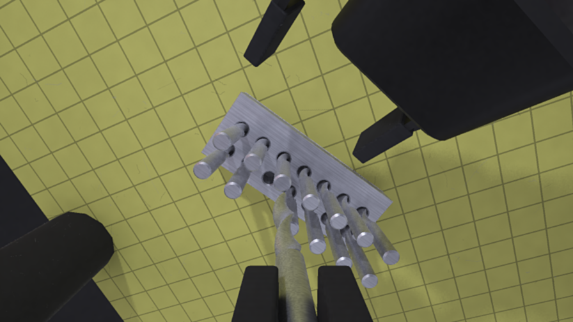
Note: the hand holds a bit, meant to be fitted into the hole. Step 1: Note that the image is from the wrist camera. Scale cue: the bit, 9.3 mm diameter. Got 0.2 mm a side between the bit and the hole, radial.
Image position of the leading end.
[281, 200]

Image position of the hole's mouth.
[269, 178]

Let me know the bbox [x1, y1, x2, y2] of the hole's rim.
[262, 172, 275, 184]

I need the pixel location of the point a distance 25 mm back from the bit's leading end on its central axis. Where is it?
[285, 228]

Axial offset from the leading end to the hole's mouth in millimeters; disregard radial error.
Unclear from this far: about 57 to 78 mm. A closer look would help.

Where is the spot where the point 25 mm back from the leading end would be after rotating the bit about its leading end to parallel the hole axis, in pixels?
[280, 224]

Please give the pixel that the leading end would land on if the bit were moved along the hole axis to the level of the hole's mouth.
[283, 166]

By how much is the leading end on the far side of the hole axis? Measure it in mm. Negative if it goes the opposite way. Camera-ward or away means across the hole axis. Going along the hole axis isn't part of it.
-11

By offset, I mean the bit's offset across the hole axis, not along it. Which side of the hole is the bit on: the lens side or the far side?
the lens side

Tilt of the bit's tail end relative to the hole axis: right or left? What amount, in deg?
5° right

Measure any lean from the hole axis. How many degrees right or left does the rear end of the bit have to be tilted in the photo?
5° left.

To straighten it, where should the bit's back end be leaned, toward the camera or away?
It should be leaned toward the camera.

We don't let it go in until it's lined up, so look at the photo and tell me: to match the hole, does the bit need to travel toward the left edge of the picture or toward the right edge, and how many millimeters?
Toward the left edge, 9 mm
